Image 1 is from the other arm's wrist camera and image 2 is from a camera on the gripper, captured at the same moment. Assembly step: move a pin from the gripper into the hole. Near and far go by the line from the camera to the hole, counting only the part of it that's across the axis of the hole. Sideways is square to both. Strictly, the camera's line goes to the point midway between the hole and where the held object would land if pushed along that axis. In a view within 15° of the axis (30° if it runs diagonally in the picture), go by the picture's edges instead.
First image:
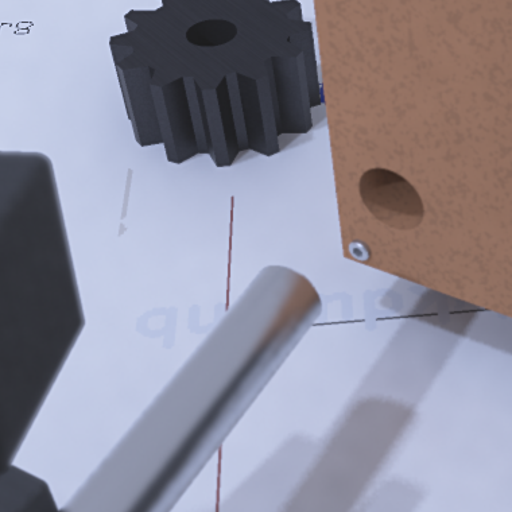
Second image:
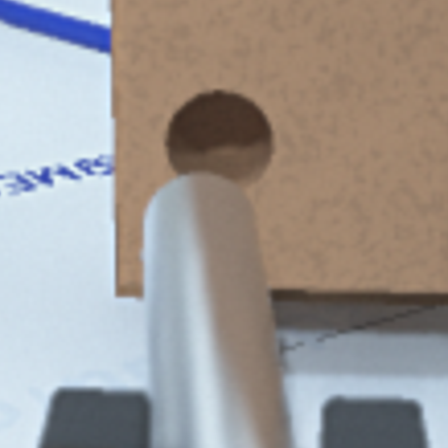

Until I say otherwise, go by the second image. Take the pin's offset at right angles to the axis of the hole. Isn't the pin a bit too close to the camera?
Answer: Yes

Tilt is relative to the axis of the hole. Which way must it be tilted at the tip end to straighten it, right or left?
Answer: right

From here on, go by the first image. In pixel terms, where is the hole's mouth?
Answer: (391, 199)

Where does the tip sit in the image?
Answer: (293, 288)

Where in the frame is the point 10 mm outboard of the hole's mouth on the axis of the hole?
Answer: (363, 231)

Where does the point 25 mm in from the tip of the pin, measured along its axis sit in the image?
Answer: (212, 390)

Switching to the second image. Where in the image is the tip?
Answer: (199, 221)

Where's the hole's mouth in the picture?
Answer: (219, 144)

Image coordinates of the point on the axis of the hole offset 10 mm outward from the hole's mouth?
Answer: (218, 171)

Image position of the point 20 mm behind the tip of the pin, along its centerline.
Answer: (207, 299)

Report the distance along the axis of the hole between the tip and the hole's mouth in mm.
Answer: 29.1 mm

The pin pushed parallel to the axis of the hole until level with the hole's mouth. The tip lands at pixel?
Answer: (204, 136)

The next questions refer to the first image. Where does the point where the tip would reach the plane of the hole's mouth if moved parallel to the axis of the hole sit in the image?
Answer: (381, 192)
